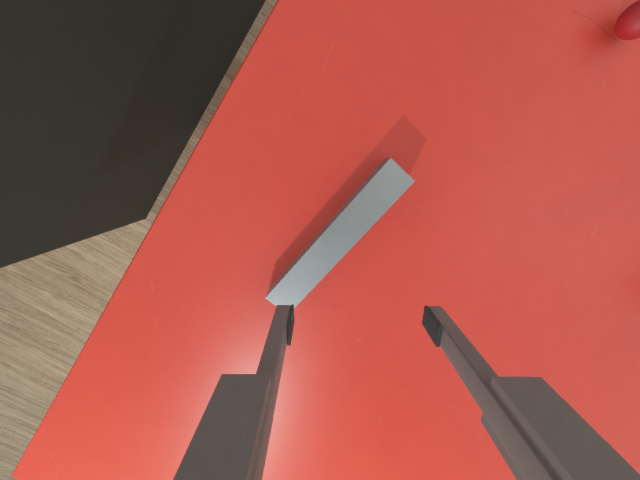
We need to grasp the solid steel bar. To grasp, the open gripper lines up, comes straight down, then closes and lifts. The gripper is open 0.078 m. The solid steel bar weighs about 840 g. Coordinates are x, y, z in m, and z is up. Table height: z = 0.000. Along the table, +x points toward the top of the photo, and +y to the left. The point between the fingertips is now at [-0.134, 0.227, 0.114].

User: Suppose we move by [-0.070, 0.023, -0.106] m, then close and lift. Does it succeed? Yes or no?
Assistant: No

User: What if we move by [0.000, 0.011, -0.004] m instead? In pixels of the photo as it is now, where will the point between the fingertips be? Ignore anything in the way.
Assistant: [340, 310]

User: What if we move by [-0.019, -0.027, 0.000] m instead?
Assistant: [399, 340]
